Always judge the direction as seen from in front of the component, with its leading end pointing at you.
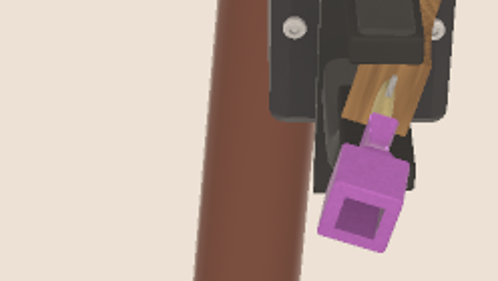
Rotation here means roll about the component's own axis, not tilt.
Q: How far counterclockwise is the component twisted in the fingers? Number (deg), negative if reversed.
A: -14
